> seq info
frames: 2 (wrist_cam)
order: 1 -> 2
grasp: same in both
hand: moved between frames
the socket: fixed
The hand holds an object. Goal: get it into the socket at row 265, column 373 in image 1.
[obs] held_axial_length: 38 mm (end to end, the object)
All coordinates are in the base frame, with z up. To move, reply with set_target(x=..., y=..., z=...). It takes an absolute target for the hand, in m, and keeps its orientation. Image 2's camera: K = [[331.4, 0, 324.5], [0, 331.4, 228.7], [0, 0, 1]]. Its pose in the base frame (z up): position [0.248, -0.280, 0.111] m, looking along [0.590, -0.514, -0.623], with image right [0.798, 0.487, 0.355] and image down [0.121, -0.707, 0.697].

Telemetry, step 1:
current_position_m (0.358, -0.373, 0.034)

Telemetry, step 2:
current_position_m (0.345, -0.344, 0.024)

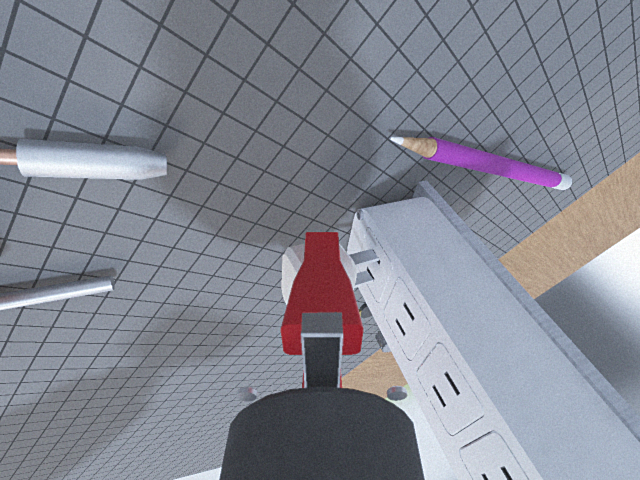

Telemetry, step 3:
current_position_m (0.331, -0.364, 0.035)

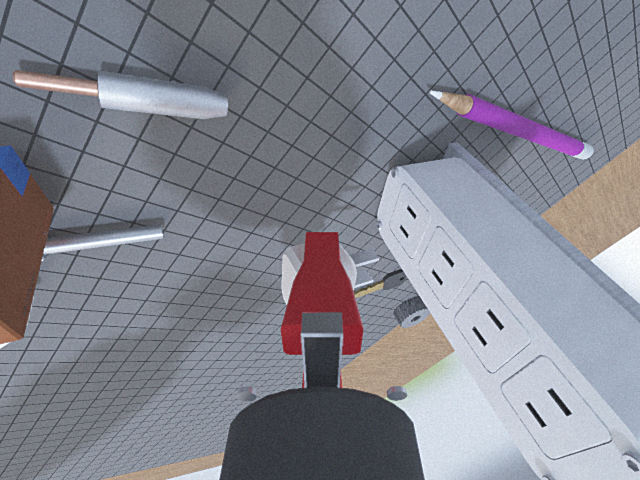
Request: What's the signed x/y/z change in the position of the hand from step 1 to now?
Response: (-0.027, 0.009, 0.001)
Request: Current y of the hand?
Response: -0.364
